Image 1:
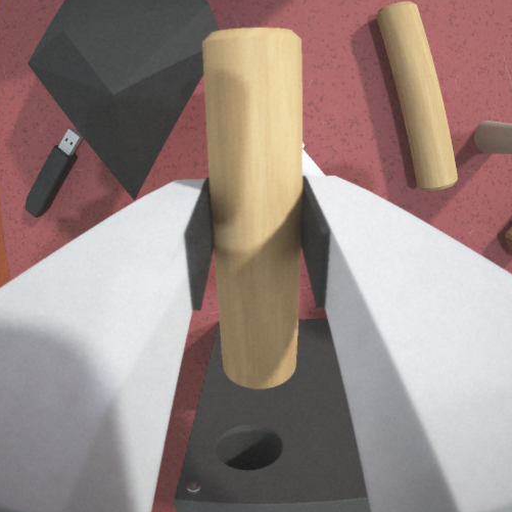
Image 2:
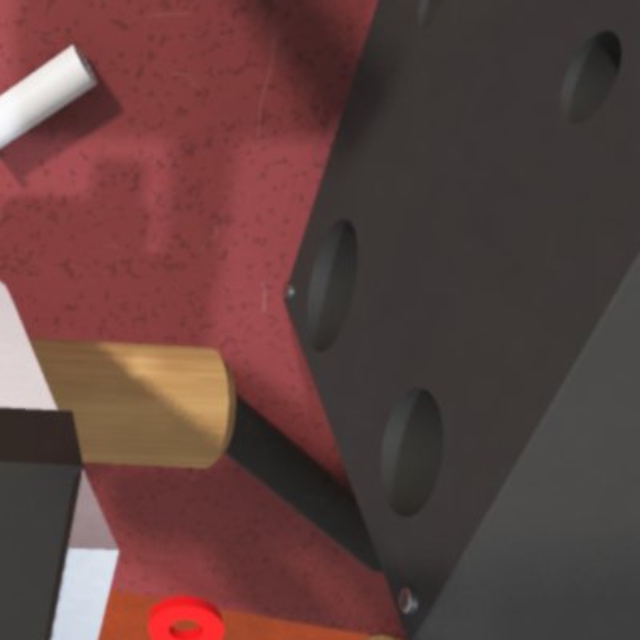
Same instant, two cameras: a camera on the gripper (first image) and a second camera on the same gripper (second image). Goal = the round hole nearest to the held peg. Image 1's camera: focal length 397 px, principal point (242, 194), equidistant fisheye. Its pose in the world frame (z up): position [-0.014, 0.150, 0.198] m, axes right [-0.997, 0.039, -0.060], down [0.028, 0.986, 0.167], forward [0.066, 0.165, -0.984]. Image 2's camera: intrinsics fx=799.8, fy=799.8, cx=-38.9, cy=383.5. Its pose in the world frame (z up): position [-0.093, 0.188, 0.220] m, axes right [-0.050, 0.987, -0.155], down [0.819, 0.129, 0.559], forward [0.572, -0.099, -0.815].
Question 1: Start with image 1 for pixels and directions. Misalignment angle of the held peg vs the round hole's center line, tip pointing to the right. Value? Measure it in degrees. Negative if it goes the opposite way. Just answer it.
0
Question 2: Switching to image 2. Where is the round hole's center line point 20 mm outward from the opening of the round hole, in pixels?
(294, 436)
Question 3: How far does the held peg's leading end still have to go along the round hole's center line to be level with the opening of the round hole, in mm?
34.8 mm
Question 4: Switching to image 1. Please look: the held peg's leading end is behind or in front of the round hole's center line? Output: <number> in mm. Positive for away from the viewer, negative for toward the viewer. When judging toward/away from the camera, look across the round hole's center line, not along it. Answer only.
-0.5
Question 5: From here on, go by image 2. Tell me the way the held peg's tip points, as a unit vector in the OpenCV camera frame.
[1.00, 0.05, 0.03]
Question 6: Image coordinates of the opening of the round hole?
(409, 451)
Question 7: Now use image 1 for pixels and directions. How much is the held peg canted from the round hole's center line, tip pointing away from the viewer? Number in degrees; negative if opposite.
+9
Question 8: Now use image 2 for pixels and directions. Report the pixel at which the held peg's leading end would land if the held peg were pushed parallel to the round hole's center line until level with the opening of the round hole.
(419, 434)
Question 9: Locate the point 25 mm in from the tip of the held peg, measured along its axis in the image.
(79, 401)
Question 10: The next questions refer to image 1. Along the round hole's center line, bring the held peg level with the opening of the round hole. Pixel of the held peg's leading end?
(261, 446)
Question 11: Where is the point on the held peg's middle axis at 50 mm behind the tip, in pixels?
(256, 212)
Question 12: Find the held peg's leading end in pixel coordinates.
(259, 368)
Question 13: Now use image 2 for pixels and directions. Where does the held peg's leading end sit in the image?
(217, 408)
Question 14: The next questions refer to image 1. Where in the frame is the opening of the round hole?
(249, 446)
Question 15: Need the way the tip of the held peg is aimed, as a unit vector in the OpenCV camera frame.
[0.03, 0.95, 0.31]
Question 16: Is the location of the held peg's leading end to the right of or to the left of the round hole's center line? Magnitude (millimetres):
Right, 4.2 mm
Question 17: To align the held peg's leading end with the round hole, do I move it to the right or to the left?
Left
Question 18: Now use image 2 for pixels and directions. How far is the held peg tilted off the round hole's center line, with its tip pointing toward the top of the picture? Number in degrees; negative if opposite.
+4
